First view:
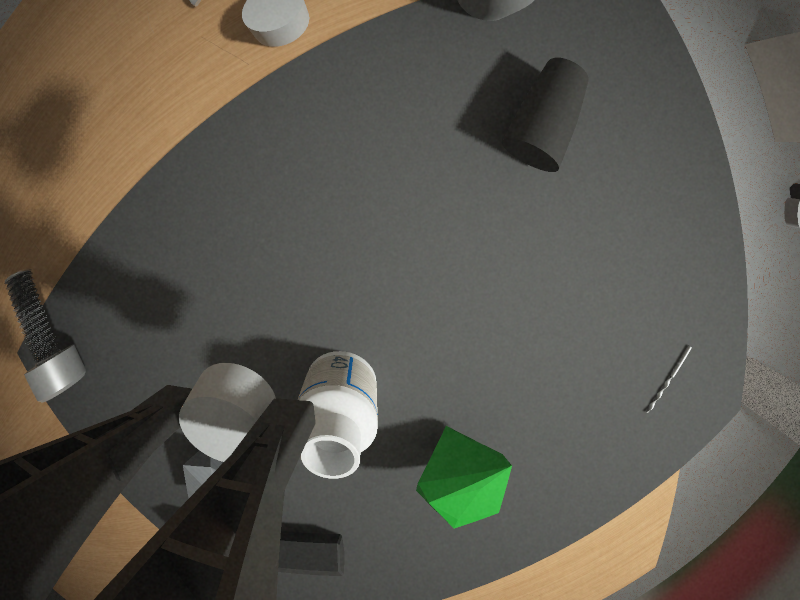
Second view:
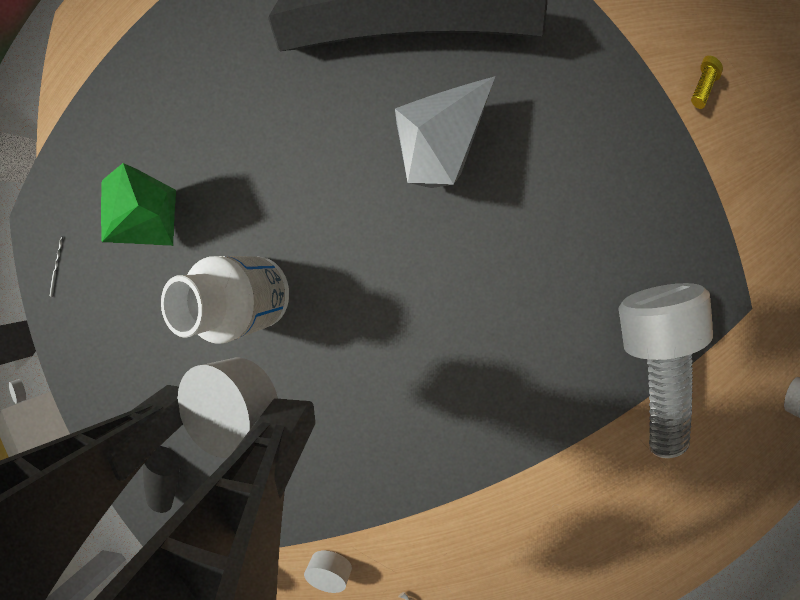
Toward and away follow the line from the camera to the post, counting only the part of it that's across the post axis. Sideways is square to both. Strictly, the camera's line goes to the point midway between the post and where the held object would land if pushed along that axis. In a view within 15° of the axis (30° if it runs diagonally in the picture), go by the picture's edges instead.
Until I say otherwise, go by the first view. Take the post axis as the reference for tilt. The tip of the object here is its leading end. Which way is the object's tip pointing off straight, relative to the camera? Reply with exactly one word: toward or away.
toward
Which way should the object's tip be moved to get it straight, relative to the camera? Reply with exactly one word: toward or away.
away
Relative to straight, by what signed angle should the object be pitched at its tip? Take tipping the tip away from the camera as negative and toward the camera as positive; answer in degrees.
-5.8°
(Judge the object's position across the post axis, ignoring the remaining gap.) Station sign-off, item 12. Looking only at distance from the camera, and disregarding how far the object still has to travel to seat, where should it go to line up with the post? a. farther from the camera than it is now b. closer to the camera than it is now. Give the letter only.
a
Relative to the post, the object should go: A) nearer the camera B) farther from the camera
B
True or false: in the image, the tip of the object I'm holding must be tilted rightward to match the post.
True
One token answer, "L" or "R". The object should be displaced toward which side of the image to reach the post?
R
